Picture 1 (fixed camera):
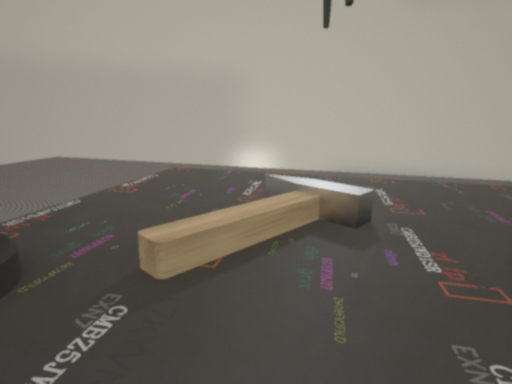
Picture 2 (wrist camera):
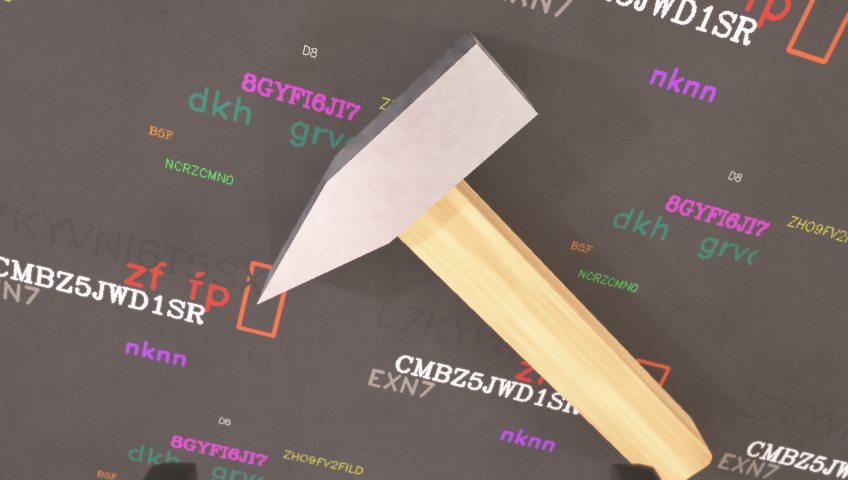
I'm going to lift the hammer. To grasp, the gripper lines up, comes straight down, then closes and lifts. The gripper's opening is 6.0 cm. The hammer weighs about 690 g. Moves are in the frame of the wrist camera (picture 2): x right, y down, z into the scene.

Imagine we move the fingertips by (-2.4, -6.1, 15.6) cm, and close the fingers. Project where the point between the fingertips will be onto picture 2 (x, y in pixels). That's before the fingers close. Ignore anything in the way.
(350, 165)

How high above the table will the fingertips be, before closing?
0.6 cm

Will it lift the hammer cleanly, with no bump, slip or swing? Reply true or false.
false

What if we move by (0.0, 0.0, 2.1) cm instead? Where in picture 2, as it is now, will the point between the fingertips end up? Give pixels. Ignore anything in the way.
(407, 435)

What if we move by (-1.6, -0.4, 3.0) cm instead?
(325, 398)

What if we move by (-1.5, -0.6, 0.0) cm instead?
(304, 434)

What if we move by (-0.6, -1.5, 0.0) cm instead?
(362, 373)
